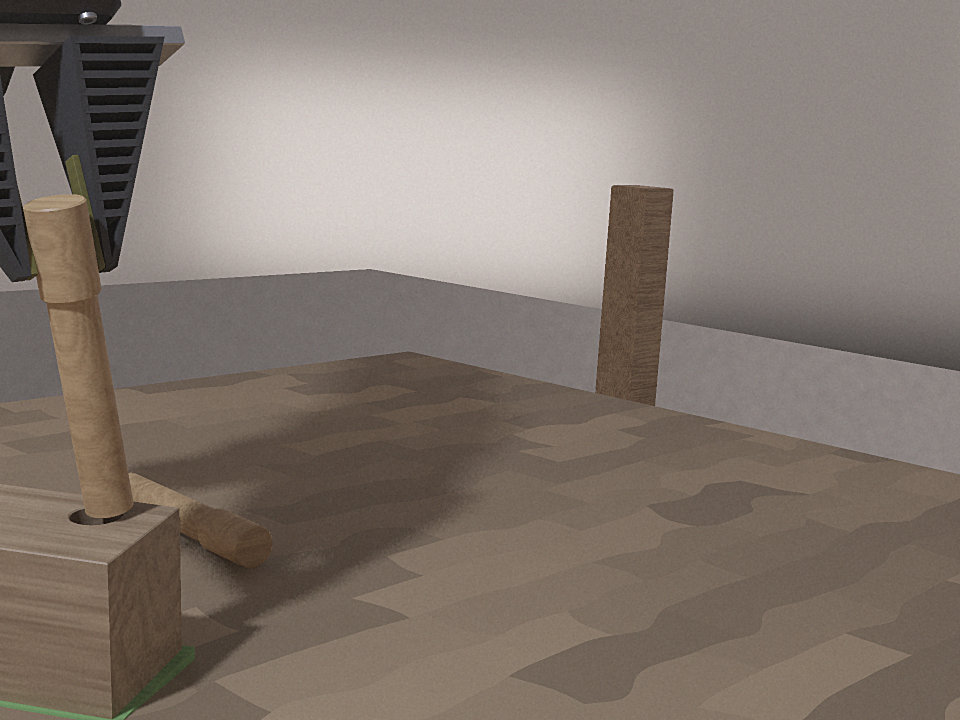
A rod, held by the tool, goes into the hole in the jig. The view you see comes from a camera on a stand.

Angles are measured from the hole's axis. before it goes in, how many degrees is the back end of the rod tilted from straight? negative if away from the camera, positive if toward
+4°
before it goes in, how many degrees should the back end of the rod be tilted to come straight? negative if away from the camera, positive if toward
-4°
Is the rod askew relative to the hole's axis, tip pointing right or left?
right
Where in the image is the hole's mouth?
(95, 515)
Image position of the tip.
(109, 507)
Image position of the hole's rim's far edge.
(95, 505)
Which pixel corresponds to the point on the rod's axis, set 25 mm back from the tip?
(95, 426)
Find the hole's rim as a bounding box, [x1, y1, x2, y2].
[69, 505, 121, 524]
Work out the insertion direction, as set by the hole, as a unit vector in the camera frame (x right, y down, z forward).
[-0.04, 0.96, 0.26]
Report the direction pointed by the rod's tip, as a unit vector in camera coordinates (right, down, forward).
[0.06, 0.93, 0.36]
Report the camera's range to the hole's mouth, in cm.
40.8 cm
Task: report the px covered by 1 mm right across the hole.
3.7
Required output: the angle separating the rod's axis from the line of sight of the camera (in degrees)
65 degrees
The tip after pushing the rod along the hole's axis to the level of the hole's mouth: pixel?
(109, 514)
